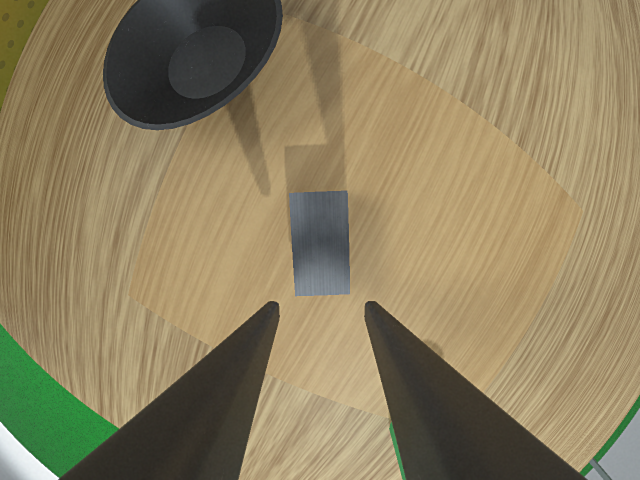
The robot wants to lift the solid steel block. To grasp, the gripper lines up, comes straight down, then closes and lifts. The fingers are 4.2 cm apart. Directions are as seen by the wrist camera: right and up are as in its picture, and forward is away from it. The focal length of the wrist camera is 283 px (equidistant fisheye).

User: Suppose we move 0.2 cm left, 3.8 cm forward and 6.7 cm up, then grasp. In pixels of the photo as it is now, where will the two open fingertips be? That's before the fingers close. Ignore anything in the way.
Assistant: (284, 188) and (351, 188)

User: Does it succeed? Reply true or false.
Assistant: true
